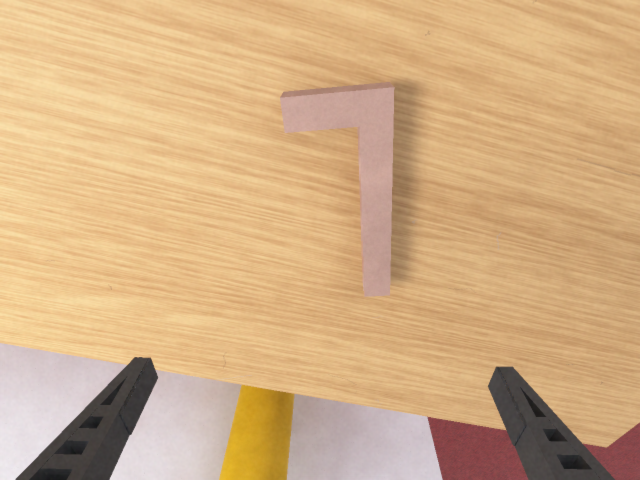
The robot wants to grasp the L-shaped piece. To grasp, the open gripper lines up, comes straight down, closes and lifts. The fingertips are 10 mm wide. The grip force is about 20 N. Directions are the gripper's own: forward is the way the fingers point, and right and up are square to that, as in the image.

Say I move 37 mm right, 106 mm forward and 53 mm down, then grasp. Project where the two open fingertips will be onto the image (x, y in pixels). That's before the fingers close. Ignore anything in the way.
(298, 285) and (463, 288)

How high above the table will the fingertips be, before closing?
6 mm

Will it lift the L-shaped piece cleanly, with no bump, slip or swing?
Yes
